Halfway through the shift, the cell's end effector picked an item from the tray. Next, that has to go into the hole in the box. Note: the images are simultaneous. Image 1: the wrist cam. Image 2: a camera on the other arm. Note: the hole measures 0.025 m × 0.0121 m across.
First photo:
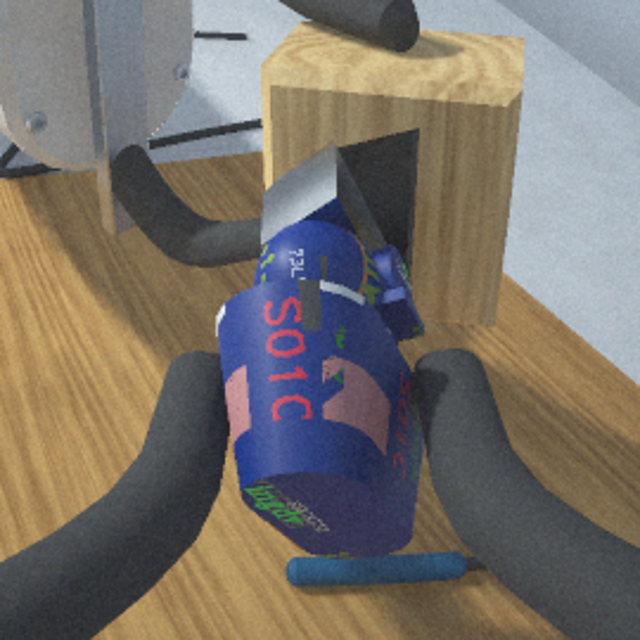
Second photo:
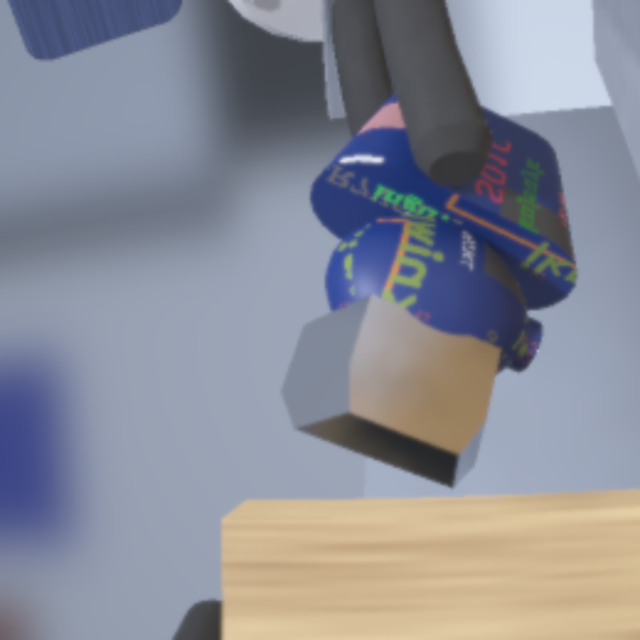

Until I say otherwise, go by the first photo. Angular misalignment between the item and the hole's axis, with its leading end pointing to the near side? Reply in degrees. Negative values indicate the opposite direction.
10

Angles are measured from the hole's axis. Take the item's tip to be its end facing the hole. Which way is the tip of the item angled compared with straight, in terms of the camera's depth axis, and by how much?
Toward the camera, 10°

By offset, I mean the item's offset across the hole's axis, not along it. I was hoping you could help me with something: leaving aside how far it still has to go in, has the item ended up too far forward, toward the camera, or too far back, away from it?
forward

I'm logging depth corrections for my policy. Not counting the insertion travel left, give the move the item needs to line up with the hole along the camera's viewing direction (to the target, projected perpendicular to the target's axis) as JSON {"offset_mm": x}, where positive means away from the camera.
{"offset_mm": 3}

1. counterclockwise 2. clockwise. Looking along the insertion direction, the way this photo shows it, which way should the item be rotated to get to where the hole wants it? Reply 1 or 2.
2

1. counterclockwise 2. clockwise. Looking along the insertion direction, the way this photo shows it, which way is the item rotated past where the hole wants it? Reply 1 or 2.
1

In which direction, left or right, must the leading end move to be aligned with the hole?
right

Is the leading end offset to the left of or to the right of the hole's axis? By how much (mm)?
left, 6 mm

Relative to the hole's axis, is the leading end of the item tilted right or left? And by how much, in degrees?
left, 18°

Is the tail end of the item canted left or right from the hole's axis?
right
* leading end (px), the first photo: [327, 198]
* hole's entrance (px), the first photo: [366, 210]
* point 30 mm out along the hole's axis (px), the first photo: [313, 341]
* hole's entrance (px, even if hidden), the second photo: [436, 510]
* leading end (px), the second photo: [389, 447]
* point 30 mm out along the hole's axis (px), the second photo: [428, 252]
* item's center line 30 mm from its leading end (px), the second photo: [448, 227]
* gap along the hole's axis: 6 mm
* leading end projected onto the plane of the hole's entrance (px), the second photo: [391, 508]
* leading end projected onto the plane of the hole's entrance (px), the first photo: [337, 176]
